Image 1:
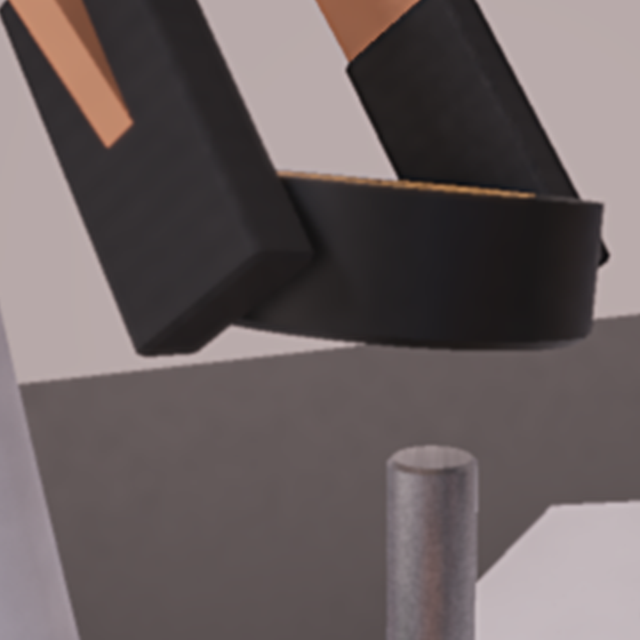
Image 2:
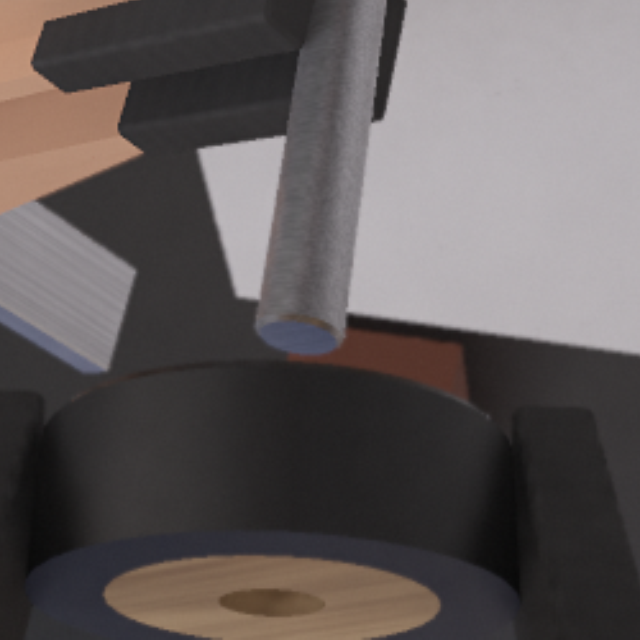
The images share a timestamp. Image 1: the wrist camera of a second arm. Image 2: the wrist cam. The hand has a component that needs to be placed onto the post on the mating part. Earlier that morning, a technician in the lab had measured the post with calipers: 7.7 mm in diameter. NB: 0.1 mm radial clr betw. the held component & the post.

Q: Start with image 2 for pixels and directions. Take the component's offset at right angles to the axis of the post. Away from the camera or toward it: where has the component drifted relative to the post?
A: Toward it

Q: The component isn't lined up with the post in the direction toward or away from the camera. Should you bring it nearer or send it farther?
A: Farther

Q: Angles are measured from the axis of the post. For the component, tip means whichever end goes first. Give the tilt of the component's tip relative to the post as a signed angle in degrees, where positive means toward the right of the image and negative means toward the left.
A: -7°
